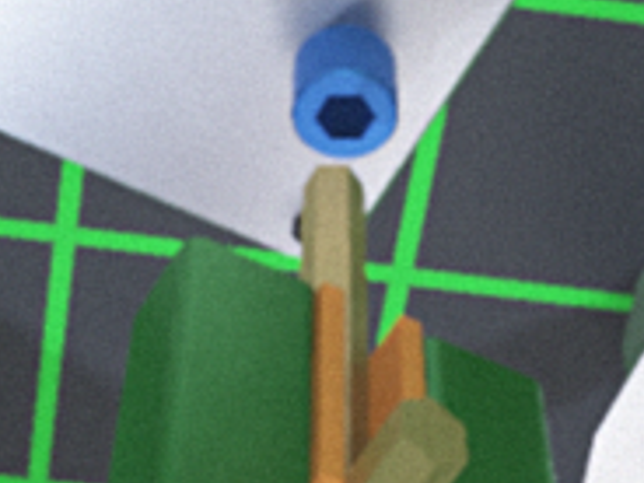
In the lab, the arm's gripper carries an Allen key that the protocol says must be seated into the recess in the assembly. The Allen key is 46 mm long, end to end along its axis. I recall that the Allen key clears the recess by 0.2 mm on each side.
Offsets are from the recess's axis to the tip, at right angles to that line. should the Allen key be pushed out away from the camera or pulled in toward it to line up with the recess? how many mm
pulled in toward the camera, 2.0 mm

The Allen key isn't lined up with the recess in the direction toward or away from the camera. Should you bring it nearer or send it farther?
Nearer

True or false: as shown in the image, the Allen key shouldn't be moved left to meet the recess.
True

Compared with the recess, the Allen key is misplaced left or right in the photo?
Left

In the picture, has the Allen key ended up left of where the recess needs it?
Yes
